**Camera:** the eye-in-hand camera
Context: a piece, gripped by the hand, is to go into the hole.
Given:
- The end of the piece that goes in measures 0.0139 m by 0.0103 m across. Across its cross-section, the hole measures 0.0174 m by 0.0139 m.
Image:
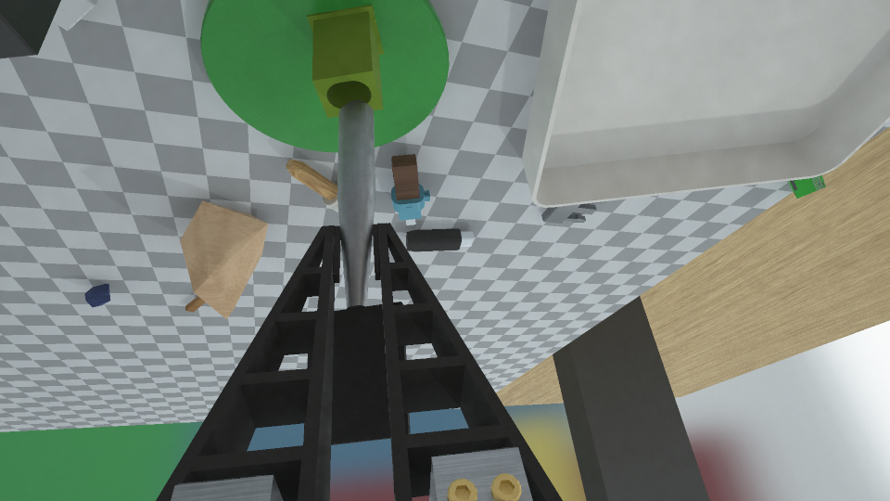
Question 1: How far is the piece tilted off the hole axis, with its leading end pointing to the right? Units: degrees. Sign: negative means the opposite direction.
1.7
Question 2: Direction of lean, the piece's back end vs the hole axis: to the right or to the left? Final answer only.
Left
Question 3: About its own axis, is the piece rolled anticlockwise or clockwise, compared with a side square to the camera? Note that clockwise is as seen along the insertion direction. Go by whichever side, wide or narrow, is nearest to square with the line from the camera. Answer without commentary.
Anticlockwise
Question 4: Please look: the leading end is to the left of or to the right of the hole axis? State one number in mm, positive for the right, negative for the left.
3
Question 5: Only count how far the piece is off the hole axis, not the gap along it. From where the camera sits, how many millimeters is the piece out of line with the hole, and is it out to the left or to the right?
3 mm, to the right
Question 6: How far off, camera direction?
5 mm too far from the camera.
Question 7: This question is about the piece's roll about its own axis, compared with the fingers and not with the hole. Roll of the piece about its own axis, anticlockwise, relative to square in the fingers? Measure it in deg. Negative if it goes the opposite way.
13.7
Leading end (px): [356, 106]
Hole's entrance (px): [349, 95]
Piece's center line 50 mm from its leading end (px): [356, 208]
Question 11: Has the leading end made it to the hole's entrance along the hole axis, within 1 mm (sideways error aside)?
Yes
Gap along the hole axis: 0 mm
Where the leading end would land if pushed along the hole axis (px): [356, 105]
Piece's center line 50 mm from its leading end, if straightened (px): [360, 207]
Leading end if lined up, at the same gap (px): [349, 96]
